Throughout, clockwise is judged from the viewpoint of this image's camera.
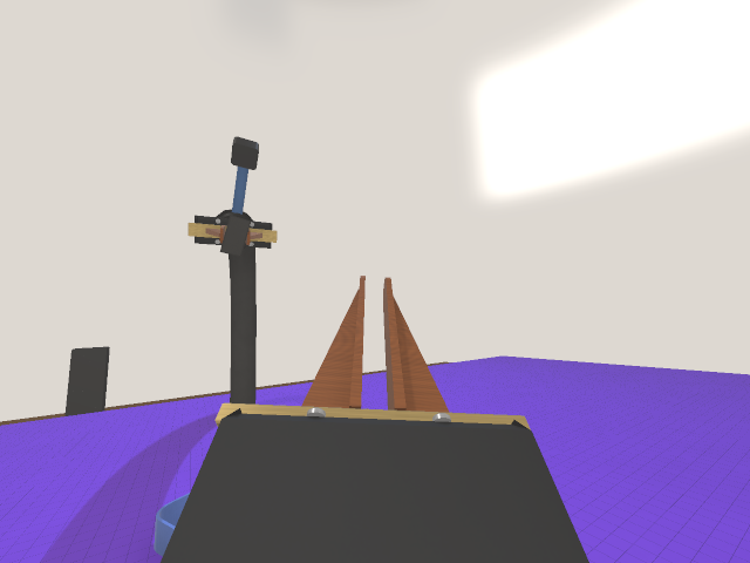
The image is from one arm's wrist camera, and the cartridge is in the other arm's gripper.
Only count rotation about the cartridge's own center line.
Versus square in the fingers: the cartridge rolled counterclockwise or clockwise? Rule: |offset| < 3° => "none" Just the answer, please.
clockwise
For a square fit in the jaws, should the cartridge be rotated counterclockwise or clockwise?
counterclockwise
